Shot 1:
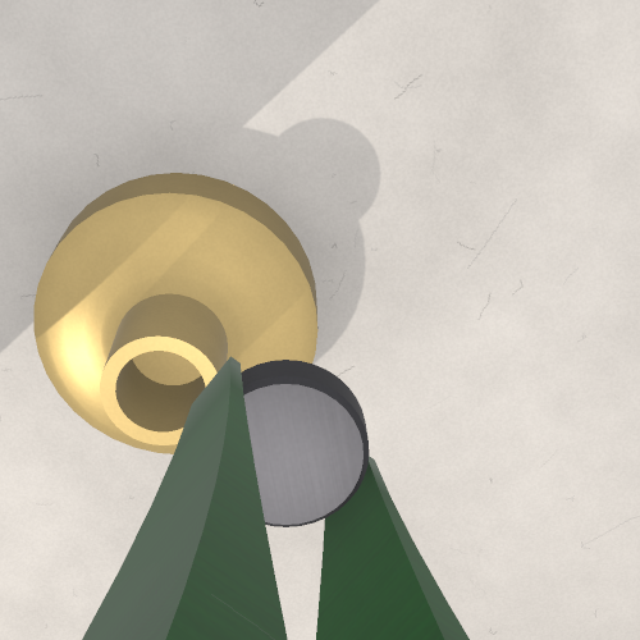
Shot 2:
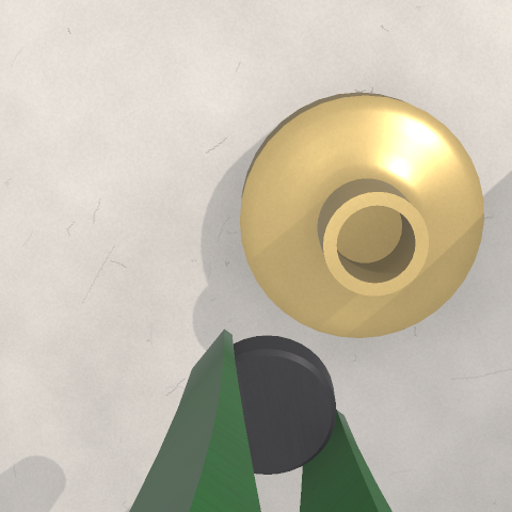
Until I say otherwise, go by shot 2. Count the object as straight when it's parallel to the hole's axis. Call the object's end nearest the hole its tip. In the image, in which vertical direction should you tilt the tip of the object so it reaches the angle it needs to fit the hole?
Down
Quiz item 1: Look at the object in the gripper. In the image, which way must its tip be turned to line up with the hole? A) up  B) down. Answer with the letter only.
B
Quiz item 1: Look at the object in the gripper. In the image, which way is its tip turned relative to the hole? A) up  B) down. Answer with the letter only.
A
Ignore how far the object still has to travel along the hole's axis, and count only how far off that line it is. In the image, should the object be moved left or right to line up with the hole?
Right
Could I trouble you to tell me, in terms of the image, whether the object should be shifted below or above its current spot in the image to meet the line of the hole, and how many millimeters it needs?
Above, 19.3 mm
